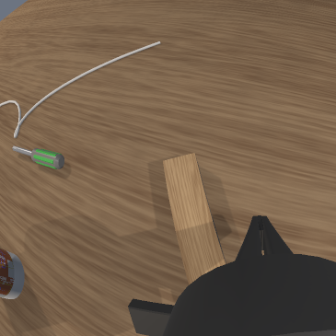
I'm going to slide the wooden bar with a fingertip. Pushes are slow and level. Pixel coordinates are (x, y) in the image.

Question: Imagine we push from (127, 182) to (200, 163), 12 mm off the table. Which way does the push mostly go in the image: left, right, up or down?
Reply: right

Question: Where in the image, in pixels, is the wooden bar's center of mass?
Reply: (196, 228)

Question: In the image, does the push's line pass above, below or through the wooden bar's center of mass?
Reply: Above it

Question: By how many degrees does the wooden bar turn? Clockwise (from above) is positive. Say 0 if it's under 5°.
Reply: 26
